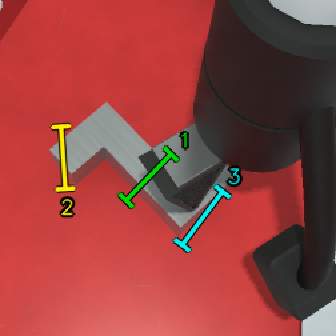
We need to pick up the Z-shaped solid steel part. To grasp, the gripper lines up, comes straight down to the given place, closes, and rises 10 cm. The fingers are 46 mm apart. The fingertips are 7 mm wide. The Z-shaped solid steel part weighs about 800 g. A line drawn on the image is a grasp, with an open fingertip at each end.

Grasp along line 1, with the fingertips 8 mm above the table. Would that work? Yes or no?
Yes
